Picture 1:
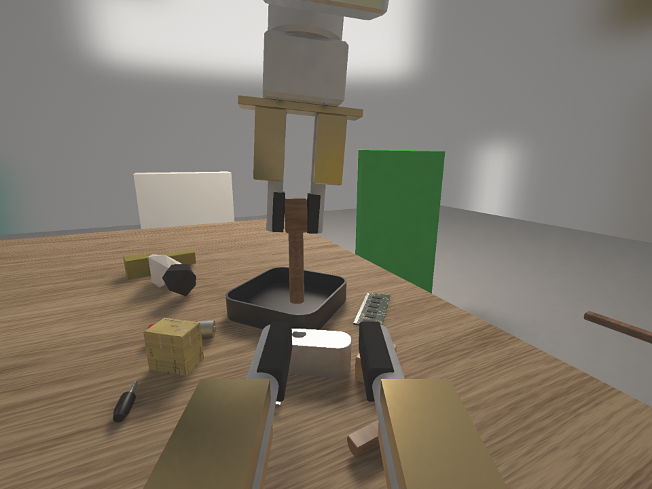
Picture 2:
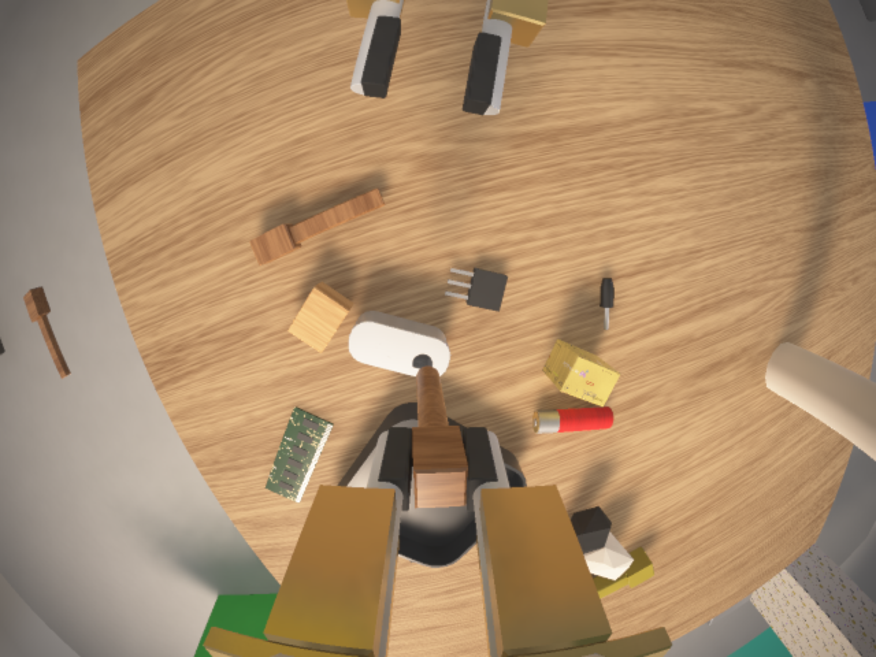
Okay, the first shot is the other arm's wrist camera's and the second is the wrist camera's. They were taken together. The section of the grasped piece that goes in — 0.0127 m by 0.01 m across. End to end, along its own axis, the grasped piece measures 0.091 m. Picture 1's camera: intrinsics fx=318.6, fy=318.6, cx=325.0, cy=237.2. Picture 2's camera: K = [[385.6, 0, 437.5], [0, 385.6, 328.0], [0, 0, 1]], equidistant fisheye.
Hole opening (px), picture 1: x=299, y=334
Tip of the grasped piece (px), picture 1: x=297, y=301
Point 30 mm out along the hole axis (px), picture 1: x=298, y=304
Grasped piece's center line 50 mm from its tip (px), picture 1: x=296, y=246
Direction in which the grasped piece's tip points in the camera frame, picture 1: [0.00, 0.98, 0.20]
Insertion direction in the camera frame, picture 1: [-0.01, 0.97, 0.25]
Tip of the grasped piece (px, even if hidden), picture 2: x=427, y=376
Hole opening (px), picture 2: x=422, y=363
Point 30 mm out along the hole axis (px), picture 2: x=424, y=382
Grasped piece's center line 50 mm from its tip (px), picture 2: x=433, y=426
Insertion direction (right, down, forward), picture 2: [-0.07, -0.26, 0.96]
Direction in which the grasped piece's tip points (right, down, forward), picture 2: [-0.07, -0.31, 0.95]
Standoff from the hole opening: 36 mm
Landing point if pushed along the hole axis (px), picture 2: x=425, y=354
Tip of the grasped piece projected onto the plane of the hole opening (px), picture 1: x=297, y=337
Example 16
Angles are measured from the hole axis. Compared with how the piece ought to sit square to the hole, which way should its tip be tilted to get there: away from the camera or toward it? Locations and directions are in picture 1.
Away from the camera
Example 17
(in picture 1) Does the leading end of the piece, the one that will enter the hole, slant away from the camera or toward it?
toward
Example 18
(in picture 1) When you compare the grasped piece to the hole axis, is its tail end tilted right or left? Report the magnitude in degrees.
0°
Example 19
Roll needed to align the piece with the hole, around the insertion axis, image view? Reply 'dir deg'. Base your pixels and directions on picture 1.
cw 16
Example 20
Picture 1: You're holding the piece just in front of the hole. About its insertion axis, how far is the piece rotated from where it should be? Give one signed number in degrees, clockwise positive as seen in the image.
-16°
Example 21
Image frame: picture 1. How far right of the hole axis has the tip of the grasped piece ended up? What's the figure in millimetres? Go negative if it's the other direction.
-1
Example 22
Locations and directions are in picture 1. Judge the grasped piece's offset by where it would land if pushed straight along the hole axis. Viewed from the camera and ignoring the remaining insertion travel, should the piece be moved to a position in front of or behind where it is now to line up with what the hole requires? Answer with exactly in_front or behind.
behind
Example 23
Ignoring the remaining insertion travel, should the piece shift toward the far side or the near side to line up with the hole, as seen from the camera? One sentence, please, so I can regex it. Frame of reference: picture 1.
It should shift toward the far side.
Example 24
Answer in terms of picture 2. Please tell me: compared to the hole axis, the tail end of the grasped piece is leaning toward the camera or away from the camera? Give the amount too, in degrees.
Away, 3°
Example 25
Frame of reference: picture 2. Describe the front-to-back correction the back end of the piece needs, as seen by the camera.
Leaning toward the camera
